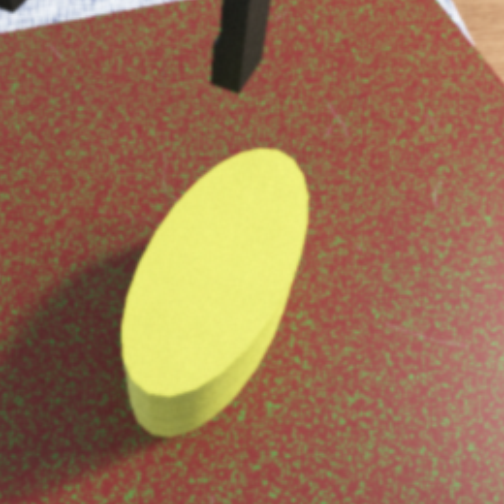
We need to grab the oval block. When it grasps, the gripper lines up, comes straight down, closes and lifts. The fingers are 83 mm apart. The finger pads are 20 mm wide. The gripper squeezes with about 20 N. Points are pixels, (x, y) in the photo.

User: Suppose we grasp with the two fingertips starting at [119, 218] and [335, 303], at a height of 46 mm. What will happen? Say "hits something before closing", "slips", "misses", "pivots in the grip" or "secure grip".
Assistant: misses
